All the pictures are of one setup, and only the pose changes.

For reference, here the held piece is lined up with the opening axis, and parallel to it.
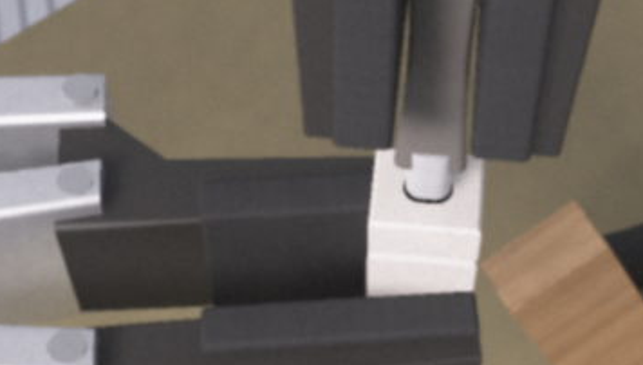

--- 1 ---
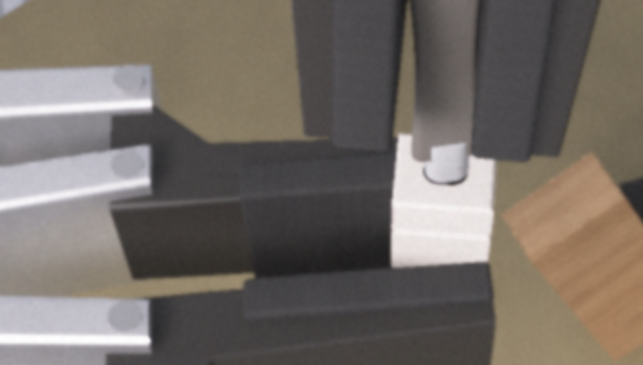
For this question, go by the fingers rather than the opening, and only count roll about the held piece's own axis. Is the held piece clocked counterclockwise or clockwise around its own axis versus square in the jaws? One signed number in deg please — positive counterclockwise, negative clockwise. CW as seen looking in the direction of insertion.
13
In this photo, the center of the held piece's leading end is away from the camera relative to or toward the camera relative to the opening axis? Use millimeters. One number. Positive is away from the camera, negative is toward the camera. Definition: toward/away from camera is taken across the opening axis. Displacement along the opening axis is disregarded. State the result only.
-9.2
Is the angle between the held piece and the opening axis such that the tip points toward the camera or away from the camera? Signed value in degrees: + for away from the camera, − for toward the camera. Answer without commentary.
5
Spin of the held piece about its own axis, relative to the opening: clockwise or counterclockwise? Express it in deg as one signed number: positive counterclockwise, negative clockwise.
12
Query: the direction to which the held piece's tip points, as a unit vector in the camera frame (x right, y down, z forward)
[0.03, 0.43, 0.90]
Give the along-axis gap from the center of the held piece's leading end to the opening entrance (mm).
14.4 mm

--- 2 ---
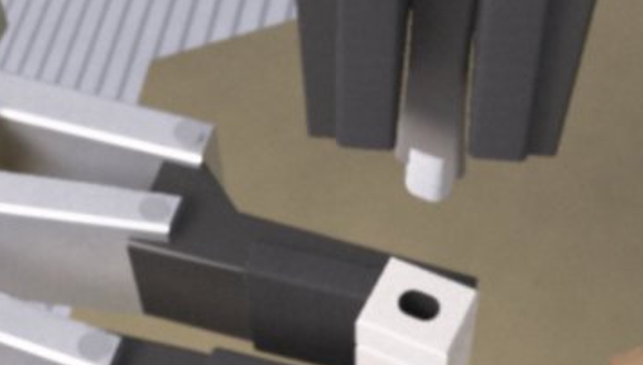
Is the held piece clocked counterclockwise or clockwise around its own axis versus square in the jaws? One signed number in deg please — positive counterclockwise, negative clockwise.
-20
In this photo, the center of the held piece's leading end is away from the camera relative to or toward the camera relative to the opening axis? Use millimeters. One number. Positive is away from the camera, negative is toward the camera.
-0.3
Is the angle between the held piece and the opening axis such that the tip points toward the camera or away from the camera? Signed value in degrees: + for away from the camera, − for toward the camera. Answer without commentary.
0
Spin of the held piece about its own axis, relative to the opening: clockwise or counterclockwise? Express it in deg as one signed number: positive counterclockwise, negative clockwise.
0
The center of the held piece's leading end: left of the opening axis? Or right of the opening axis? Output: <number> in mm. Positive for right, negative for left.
-0.1
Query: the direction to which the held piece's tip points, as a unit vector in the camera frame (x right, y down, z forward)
[-0.04, 0.55, 0.83]
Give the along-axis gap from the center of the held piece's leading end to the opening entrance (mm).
27.4 mm

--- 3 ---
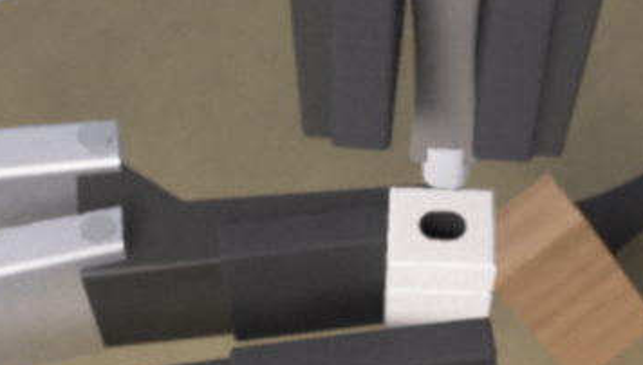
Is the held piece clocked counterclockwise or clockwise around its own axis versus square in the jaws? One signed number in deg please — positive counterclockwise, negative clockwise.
0
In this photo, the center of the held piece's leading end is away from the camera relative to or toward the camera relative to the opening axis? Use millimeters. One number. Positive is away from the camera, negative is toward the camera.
1.2
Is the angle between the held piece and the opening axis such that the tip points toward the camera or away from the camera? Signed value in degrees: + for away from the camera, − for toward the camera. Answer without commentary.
3
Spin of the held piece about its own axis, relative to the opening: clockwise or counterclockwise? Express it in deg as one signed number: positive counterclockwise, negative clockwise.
-4
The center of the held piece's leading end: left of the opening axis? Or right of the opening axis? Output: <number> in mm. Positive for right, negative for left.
-0.2
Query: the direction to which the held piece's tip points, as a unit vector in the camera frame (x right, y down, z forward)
[0.02, 0.47, 0.88]
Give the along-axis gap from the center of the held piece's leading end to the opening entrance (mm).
9.2 mm

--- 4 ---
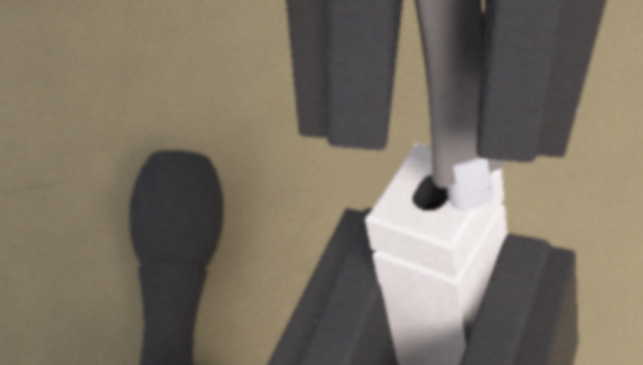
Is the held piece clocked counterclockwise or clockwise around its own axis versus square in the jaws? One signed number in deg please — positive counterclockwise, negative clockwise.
22
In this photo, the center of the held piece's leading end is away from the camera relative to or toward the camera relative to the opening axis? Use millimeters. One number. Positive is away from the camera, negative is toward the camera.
-1.7
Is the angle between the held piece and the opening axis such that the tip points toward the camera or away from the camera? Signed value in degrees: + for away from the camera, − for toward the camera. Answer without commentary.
0
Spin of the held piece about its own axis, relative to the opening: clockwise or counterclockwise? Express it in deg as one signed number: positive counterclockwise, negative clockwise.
-45
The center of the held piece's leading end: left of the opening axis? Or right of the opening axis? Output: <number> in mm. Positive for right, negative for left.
4.3
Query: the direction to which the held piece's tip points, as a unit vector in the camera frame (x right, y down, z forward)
[0.11, 0.61, 0.79]
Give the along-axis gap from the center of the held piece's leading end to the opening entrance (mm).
0.2 mm

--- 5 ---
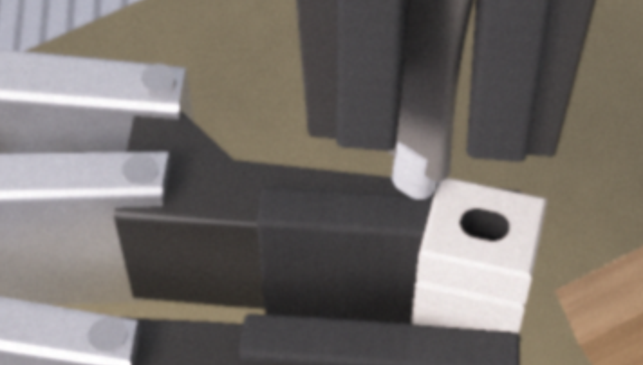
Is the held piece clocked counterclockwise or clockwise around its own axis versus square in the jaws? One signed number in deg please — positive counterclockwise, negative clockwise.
-31
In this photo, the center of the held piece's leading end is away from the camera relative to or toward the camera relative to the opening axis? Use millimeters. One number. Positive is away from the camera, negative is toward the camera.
4.1
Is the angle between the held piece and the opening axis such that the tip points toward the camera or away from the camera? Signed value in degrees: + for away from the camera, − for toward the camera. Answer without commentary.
1
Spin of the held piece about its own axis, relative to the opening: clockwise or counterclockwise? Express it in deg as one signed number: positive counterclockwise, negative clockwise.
-23
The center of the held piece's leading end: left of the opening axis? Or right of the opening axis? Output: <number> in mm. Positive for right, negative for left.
-8.8
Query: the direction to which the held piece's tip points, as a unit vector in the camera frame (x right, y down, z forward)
[-0.08, 0.53, 0.84]
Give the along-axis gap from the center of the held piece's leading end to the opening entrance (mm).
0.6 mm

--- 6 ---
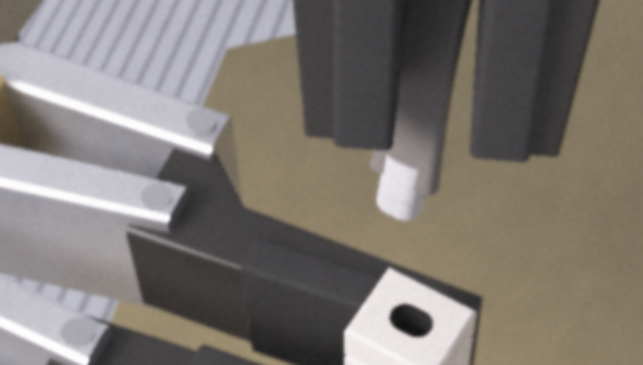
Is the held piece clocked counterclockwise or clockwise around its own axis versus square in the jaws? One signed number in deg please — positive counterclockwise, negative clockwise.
-25
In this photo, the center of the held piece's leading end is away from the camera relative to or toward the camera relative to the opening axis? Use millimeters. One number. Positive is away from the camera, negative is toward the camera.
2.0
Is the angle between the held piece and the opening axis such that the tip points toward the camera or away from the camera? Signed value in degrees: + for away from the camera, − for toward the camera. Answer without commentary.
-11
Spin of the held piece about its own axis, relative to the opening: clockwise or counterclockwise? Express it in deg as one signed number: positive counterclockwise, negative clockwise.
0
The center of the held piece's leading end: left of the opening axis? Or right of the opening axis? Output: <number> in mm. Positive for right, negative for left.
-2.4
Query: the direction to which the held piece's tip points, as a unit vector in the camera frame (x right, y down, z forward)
[-0.14, 0.68, 0.72]
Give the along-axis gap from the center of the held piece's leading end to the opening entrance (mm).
22.1 mm

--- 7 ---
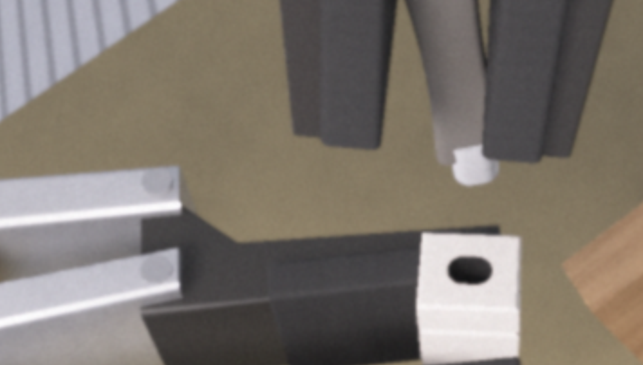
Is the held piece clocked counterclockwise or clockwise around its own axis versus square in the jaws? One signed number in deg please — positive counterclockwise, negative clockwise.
11
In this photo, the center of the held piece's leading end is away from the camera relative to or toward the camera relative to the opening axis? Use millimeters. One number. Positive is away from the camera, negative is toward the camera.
2.0
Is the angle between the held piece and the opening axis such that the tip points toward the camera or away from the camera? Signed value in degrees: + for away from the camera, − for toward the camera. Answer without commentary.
5
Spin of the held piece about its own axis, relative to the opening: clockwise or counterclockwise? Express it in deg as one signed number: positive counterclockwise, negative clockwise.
10
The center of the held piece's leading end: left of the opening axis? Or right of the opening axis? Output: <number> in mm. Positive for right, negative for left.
1.2
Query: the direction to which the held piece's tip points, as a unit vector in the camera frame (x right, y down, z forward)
[0.14, 0.44, 0.89]
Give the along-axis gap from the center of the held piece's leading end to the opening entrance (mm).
19.6 mm
